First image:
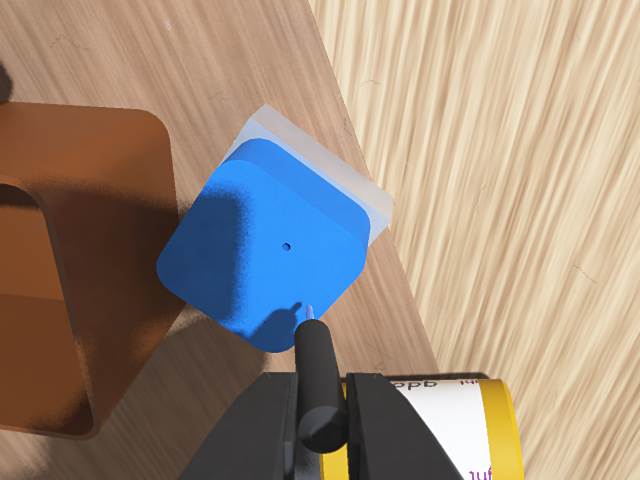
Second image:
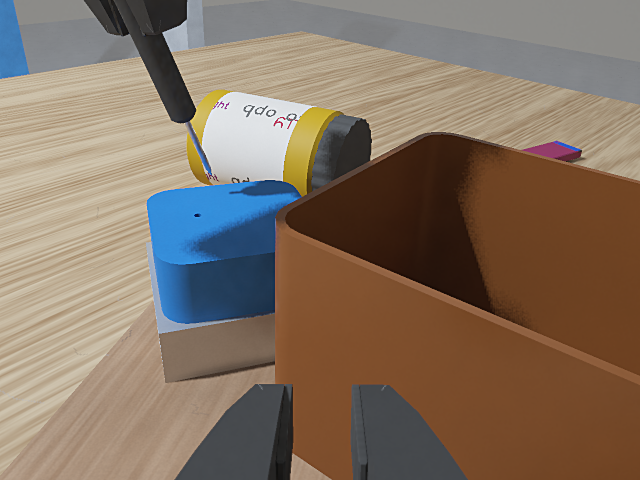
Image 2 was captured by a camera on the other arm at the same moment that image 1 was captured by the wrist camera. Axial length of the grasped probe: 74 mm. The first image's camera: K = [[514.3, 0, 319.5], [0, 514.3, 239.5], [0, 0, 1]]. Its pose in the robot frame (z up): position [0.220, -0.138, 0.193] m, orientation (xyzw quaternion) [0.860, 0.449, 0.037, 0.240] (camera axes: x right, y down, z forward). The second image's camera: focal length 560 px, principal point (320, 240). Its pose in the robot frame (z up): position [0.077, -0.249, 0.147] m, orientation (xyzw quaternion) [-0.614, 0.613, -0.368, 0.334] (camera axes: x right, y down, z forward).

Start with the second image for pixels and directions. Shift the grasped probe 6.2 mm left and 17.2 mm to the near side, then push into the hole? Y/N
No. Swing the grasped probe's tail end 19.4° right, pivoting on its tip. Then make that move, and guide it straight in.
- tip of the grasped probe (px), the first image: (308, 304)
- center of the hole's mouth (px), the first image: (286, 247)
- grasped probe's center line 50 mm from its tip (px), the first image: (317, 376)
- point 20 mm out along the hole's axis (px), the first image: (272, 278)
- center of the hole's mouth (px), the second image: (197, 215)
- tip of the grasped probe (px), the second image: (211, 175)
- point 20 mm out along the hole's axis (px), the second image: (194, 165)
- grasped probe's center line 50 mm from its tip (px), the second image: (155, 52)
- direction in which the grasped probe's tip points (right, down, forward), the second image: [0.28, 0.78, 0.56]
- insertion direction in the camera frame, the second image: [-0.04, 0.86, 0.51]
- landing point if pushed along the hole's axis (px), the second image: (212, 194)
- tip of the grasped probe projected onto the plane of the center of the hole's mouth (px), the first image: (312, 291)
